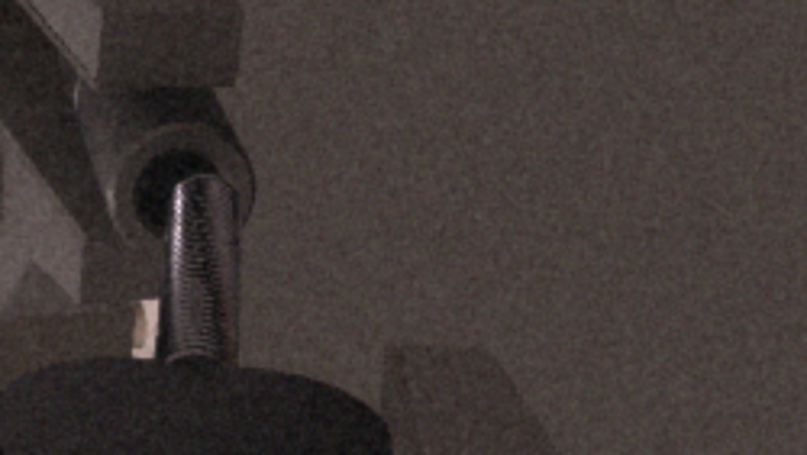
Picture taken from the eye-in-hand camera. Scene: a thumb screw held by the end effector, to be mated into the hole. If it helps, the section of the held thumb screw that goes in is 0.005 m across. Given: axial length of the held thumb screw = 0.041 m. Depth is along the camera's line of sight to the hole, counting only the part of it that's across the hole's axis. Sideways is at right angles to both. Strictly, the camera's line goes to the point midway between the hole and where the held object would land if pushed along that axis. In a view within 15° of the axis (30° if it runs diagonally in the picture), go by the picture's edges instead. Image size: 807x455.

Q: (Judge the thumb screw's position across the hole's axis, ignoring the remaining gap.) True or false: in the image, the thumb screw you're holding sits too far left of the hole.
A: False
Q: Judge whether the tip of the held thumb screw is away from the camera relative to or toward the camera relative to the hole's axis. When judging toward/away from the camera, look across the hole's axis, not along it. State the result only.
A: Toward
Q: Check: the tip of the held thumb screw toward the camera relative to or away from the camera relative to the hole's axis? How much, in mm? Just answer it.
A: 1 mm toward
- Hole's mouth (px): [182, 195]
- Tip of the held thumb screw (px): [205, 205]
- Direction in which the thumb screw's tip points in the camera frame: [0.02, -0.47, 0.88]
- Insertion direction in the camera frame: [-0.17, -0.44, 0.88]
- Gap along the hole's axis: 6 mm
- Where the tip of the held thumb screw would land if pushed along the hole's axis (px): [191, 174]
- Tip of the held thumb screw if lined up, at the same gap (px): [196, 227]
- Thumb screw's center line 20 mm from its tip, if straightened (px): [262, 334]
